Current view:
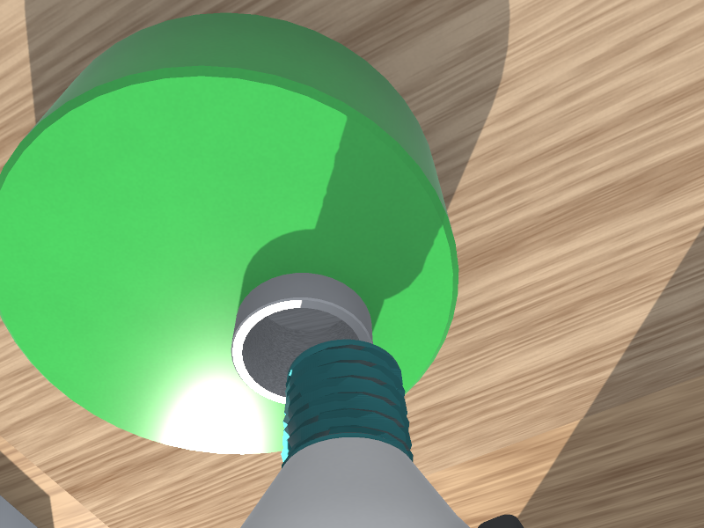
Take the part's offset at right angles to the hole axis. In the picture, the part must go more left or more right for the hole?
More left

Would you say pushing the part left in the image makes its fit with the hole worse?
No

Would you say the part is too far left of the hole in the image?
No

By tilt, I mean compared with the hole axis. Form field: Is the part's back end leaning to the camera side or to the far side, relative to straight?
The back end leans 5° to the far side.
